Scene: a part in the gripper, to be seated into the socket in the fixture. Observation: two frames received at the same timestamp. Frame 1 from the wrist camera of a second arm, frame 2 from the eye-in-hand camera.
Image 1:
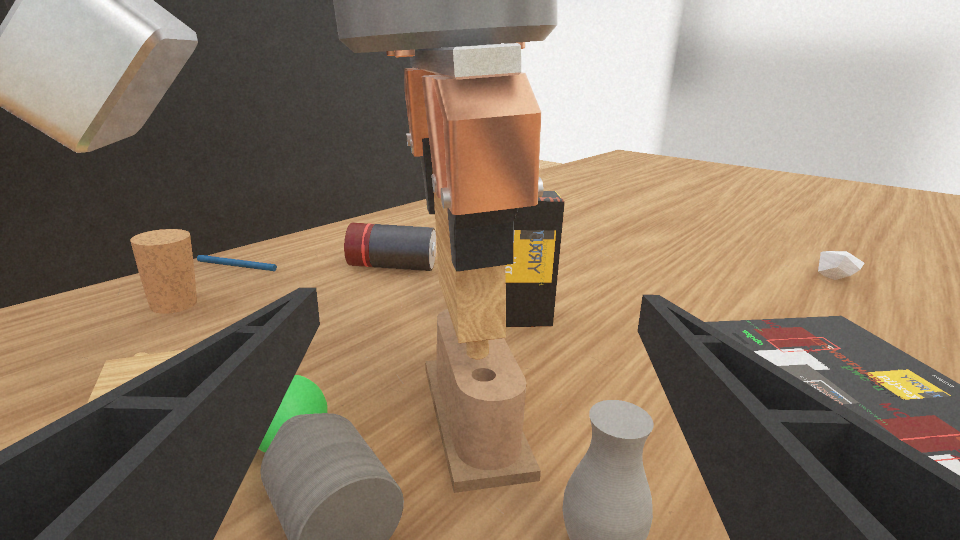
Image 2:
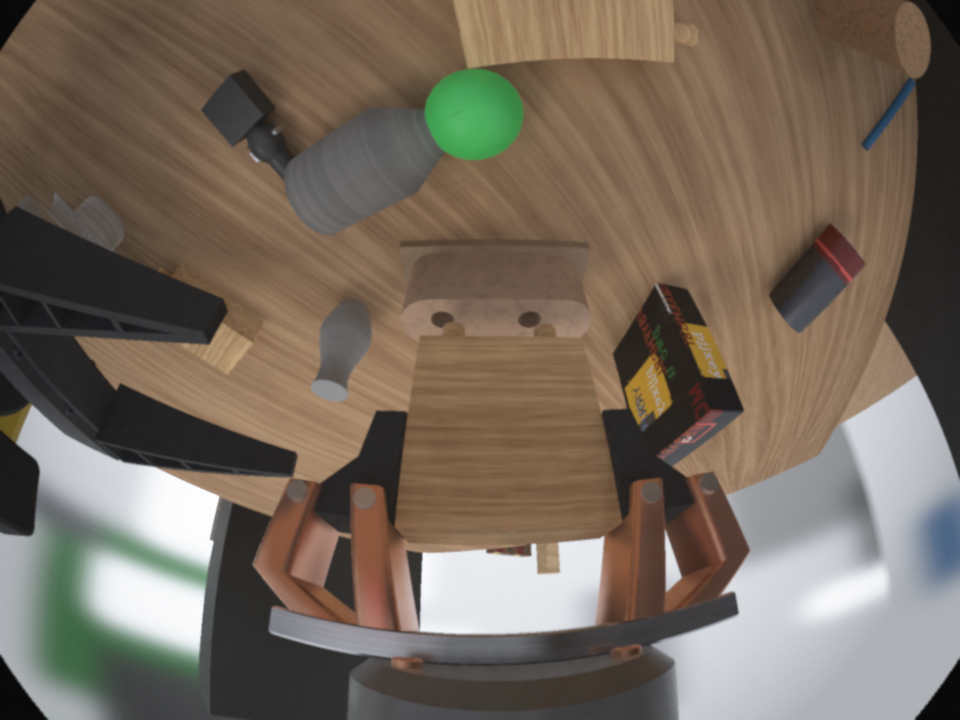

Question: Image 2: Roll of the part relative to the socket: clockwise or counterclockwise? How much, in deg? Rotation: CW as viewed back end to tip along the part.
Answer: Clockwise, 1°

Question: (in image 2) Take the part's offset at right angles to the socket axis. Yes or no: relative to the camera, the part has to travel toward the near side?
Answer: No

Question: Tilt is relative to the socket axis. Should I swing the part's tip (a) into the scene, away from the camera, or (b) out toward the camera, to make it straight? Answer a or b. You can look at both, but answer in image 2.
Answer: b

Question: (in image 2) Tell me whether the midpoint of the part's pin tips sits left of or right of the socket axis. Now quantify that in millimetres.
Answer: Right, 4 mm

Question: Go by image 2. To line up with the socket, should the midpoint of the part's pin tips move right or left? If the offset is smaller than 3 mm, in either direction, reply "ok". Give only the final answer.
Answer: Left

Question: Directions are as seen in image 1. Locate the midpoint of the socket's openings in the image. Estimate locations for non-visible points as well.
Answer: (474, 351)

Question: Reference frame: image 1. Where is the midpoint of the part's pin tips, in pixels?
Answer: (469, 333)

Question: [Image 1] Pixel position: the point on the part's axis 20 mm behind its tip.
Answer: (467, 278)

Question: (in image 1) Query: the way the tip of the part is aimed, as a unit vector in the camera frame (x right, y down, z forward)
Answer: [0.03, 0.93, 0.38]

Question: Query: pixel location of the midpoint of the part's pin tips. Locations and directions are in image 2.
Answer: (499, 329)

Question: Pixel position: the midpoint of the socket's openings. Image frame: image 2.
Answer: (486, 319)

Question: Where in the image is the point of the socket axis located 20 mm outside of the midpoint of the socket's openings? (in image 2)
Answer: (486, 370)

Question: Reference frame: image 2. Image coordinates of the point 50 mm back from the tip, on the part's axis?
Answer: (506, 484)

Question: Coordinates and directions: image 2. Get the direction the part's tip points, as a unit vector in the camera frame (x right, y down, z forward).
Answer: [0.00, -0.74, 0.67]

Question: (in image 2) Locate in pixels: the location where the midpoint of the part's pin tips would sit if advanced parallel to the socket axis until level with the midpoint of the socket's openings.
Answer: (498, 317)

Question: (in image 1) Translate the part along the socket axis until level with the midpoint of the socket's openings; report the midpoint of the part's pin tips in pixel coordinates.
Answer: (469, 346)

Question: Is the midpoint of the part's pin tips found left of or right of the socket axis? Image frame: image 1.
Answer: Left

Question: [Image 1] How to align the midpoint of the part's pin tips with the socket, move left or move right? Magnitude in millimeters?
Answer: Right, 2 mm
